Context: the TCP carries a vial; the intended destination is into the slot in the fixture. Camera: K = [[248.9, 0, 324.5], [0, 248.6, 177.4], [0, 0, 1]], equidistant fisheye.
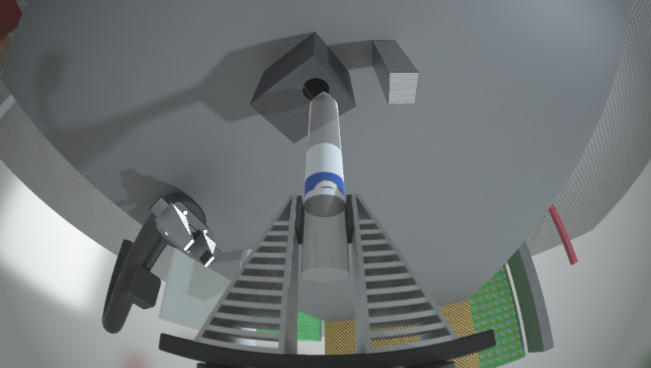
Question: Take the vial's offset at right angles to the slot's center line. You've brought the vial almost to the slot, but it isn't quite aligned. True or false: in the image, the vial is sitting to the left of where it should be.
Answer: False
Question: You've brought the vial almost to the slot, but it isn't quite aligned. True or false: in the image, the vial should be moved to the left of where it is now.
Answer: True
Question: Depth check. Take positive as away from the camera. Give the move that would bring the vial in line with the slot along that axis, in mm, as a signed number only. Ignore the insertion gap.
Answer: -2.5
